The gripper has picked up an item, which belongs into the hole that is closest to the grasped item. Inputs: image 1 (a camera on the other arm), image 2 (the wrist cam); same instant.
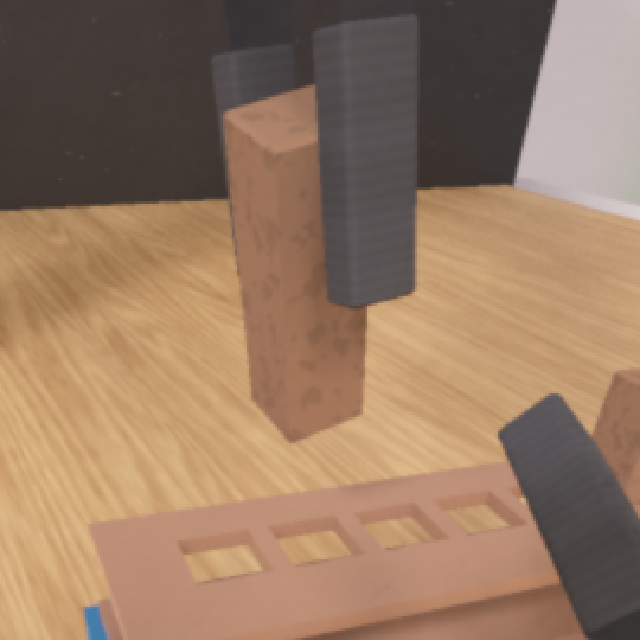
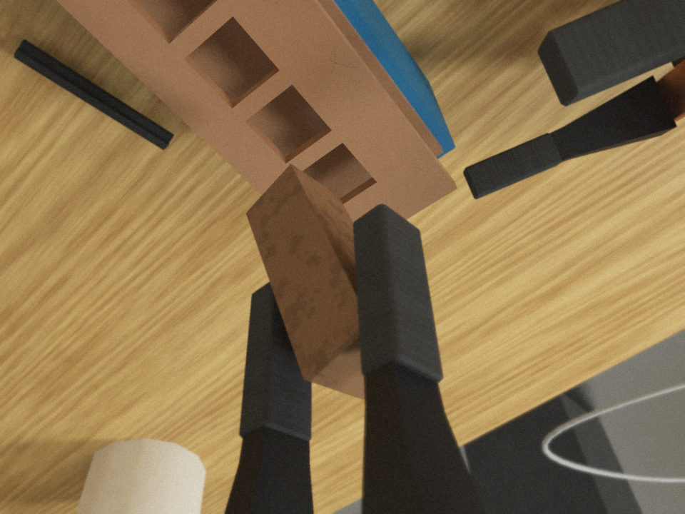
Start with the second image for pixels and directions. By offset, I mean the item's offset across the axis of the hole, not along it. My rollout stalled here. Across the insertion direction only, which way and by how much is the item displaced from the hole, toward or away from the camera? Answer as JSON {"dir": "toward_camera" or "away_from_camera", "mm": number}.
{"dir": "away_from_camera", "mm": 4}

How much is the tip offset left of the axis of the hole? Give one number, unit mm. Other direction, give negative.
-2

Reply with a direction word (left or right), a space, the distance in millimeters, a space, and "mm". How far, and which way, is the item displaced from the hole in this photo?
right 2 mm

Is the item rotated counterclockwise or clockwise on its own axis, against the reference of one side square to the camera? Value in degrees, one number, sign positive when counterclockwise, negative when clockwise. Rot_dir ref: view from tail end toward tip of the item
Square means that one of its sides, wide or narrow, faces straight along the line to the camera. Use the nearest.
28

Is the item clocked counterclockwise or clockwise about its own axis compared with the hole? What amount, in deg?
Counterclockwise, 7°

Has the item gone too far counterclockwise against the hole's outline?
Yes

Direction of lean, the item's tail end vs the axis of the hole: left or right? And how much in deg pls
Right, 16°

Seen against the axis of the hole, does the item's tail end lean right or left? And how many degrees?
Right, 16°
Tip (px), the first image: [306, 409]
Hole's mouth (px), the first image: [315, 539]
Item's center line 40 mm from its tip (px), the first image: [298, 157]
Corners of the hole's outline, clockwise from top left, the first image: [267, 526], [334, 515], [365, 554], [295, 566]
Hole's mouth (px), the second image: [288, 126]
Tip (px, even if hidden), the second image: [292, 202]
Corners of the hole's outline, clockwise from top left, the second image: [244, 121], [292, 84], [331, 130], [285, 163]
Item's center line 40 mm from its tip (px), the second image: [356, 342]
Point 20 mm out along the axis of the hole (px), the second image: [286, 169]
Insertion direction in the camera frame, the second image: [-0.06, -0.64, 0.76]
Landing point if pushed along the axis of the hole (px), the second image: [294, 140]
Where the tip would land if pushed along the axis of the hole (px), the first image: [295, 539]

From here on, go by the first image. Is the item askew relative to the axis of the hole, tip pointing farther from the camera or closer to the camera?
Farther

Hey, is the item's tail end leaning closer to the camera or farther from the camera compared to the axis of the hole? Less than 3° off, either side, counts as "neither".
Closer
